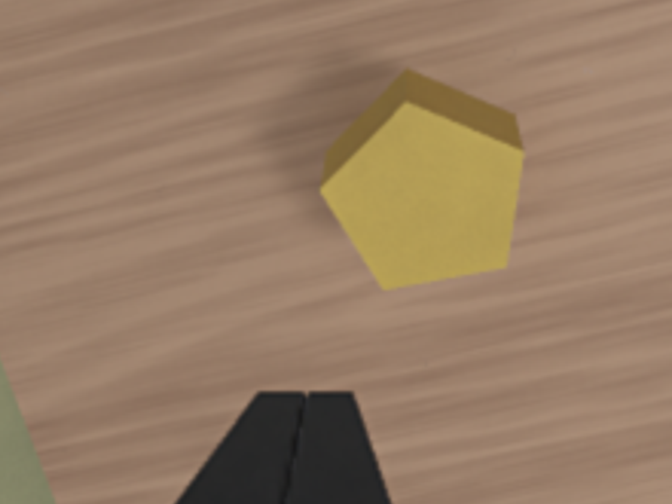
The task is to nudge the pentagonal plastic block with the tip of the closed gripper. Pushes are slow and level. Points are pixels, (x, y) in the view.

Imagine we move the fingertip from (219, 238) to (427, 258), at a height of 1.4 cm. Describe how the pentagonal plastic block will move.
It slides, and turns counterclockwise by about 35° (seen from above).
